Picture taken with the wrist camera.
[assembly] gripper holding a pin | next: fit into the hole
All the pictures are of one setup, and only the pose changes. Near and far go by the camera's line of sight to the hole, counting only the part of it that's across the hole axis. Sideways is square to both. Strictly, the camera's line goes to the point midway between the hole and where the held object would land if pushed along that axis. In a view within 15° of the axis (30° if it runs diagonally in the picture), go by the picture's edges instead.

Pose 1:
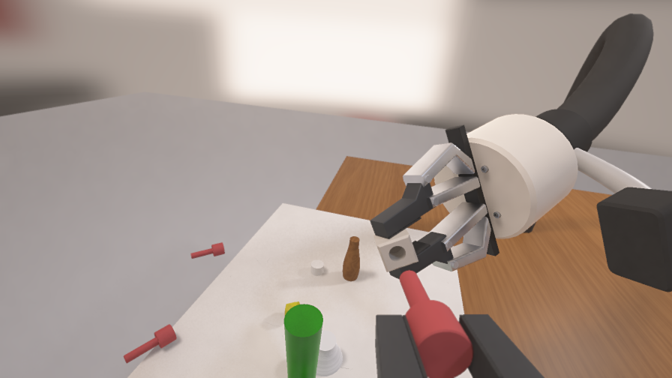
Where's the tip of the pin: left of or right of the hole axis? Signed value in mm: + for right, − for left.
0.0

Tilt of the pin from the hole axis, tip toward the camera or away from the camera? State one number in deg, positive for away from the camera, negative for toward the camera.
0.0

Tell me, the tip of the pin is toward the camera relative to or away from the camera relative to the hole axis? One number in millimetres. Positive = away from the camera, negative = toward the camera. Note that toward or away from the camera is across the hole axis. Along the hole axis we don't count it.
0.0

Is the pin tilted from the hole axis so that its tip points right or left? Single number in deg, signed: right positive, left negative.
0.0

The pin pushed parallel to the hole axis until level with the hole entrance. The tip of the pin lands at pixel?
[397, 253]

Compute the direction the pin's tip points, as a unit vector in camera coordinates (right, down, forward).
[0.00, -0.23, 0.97]

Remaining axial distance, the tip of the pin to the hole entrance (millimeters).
26.6 mm

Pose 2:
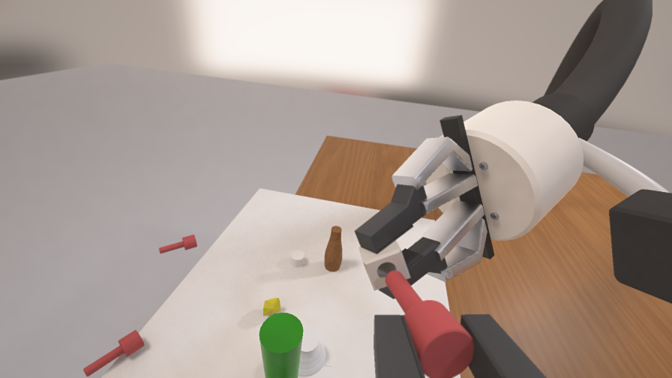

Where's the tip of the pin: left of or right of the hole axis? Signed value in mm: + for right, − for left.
1.6

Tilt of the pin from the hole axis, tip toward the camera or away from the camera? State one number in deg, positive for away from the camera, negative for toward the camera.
1.2

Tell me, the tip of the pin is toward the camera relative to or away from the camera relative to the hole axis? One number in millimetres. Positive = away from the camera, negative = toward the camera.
2.6

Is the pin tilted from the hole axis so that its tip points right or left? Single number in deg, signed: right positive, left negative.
-7.8

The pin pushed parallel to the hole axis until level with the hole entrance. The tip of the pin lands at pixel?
[391, 273]

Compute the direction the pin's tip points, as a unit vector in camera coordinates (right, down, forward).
[-0.18, -0.23, 0.96]

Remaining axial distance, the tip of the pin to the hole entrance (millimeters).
3.8 mm

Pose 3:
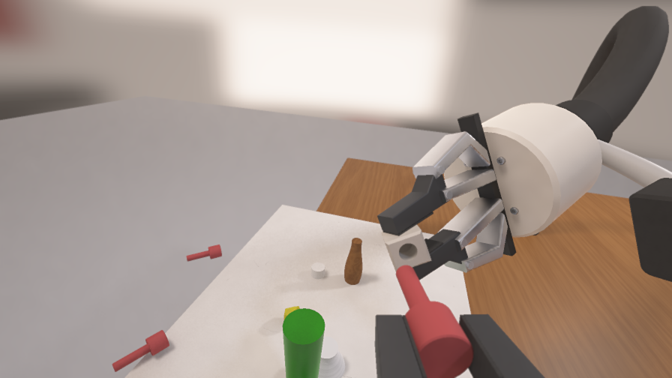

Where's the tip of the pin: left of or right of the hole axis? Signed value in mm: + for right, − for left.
-6.1

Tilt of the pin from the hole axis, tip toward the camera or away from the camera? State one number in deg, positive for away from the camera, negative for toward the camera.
-6.8

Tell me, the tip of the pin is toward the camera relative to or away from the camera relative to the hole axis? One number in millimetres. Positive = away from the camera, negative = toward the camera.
2.5

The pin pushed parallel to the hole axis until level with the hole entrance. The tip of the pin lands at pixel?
[399, 261]

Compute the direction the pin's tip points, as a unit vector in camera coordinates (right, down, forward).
[-0.05, -0.32, 0.95]

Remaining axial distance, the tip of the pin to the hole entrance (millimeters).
11.9 mm

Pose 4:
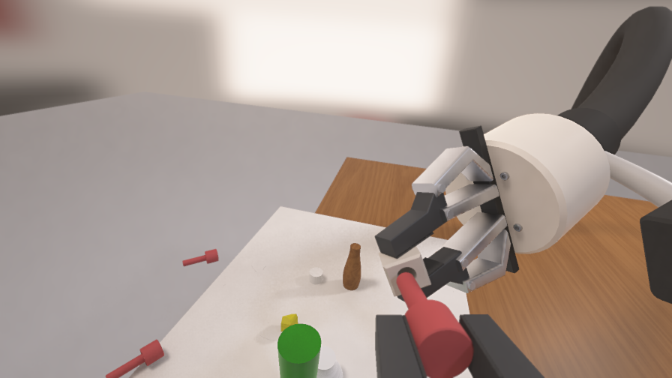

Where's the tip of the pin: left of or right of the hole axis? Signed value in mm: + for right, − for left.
-1.6

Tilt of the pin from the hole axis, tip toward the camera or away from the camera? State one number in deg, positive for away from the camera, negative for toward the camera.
0.7

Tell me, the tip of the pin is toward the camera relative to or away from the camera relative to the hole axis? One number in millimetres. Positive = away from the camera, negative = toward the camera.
0.4

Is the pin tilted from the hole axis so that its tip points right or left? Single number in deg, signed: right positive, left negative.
-2.7

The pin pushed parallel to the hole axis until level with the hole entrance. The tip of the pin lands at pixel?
[404, 277]

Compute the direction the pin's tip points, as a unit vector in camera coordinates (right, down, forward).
[-0.04, -0.20, 0.98]

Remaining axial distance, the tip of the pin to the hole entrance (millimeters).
2.3 mm

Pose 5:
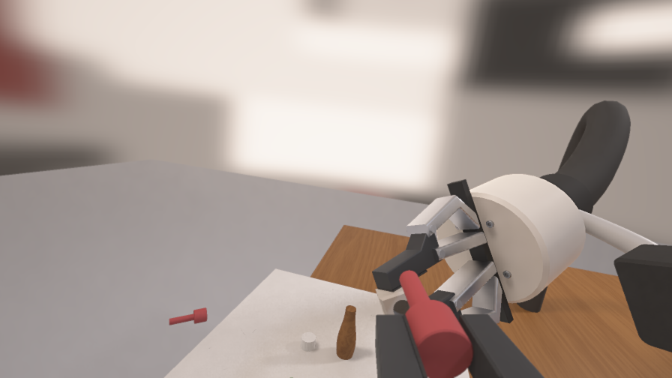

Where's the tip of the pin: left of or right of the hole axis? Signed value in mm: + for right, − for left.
0.9

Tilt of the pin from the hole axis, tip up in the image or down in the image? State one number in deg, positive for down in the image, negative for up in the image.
-14.2

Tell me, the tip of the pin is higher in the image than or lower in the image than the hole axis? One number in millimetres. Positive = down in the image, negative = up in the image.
-18.1

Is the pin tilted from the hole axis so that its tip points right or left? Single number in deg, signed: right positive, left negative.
0.4

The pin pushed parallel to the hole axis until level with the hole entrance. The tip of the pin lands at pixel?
[404, 273]

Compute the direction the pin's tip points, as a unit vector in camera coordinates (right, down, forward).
[0.00, -0.23, 0.97]

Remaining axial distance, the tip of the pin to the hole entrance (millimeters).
8.6 mm

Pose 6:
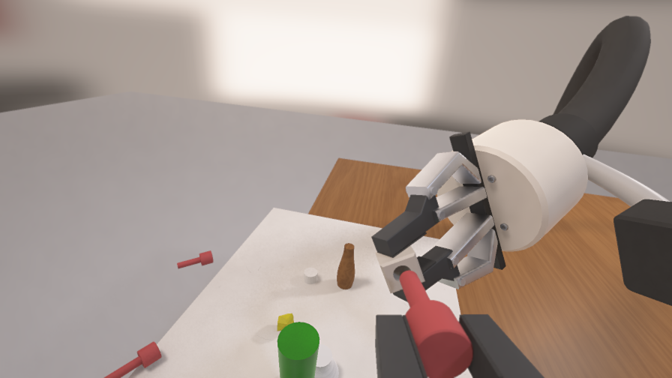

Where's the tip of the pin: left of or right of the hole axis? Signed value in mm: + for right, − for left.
1.7

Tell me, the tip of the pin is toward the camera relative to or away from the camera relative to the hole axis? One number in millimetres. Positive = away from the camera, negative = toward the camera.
-3.5

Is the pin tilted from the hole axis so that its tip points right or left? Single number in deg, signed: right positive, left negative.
1.7

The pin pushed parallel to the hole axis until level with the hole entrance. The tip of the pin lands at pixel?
[402, 266]

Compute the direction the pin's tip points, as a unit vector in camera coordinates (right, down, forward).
[0.00, -0.23, 0.97]

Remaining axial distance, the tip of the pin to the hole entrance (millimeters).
11.3 mm

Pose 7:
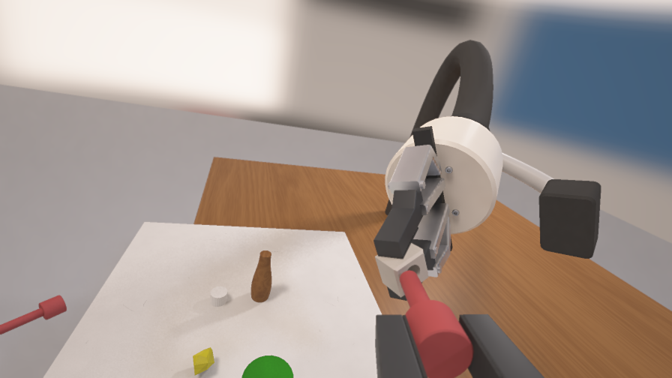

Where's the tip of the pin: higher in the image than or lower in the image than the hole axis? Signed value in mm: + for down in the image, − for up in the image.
3.0

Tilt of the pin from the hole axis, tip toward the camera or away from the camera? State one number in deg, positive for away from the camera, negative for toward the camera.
23.6

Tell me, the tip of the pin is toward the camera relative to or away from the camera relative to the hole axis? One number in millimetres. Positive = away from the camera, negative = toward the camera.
-4.0

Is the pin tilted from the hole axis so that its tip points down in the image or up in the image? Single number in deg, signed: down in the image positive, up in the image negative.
-16.8

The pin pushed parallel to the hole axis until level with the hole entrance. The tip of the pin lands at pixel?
[405, 275]

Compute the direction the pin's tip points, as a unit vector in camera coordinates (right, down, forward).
[0.00, -0.23, 0.97]

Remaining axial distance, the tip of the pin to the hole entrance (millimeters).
2.3 mm

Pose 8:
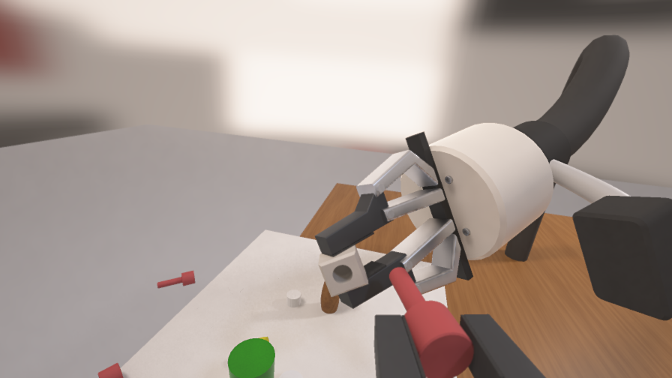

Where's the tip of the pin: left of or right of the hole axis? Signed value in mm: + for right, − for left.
25.4

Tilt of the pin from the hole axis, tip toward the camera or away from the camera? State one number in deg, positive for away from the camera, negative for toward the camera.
-11.1

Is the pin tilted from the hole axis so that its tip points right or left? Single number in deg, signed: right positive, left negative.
-4.8

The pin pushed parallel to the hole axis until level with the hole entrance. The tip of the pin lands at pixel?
[397, 273]

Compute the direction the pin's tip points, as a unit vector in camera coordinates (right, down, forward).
[-0.13, -0.28, 0.95]

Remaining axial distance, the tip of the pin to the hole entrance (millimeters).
1.2 mm
